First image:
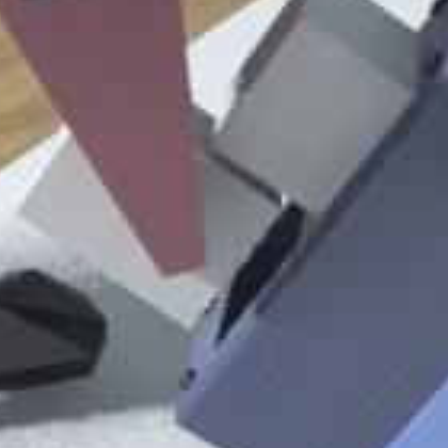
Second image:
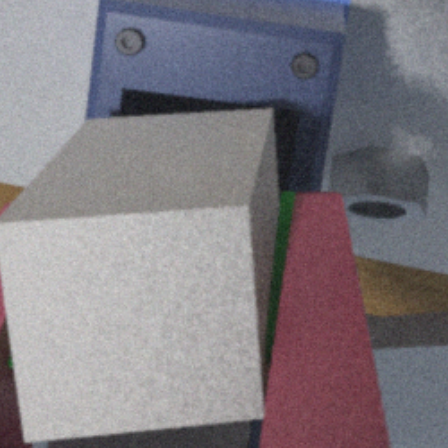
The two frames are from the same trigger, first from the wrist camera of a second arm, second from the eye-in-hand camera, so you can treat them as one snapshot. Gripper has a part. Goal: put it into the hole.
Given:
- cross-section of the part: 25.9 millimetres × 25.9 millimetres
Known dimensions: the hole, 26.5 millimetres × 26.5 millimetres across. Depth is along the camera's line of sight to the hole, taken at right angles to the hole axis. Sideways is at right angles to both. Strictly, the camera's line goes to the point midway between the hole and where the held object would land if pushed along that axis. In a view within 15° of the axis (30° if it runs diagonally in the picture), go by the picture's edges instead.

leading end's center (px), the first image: [236, 244]
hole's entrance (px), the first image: [263, 261]
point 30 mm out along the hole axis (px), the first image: [113, 165]
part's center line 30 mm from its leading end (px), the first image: [87, 142]
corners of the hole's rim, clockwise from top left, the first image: [313, 172], [298, 243], [212, 353], [232, 277]
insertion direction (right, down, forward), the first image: [0.81, 0.51, 0.29]
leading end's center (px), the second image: [189, 197]
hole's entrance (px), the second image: [201, 182]
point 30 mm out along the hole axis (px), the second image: [163, 271]
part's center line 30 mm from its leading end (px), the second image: [143, 306]
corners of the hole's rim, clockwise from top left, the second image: [122, 87], [300, 111], [275, 271], [101, 254]
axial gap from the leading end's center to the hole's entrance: 6 mm
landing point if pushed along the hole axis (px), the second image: [195, 183]
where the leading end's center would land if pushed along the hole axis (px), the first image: [264, 262]

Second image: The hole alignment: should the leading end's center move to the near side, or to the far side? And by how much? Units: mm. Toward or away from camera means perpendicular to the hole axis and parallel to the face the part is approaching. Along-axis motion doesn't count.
near side, 1 mm

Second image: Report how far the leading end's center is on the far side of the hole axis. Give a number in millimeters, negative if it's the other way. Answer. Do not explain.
1

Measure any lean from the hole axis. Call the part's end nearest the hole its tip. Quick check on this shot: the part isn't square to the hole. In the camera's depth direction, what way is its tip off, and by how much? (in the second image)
Toward the camera, 2°

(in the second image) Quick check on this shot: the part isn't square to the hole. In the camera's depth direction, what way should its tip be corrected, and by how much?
Away from the camera, 2°

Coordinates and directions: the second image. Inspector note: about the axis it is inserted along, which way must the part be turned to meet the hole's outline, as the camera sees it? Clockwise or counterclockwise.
clockwise

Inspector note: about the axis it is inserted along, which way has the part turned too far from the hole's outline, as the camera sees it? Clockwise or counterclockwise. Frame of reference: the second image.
counterclockwise

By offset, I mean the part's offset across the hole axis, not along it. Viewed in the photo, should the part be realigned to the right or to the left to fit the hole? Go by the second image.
Right

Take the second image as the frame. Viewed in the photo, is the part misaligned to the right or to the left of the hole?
Left

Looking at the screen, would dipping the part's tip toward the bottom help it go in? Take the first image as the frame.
No

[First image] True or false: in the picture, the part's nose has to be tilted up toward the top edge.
True
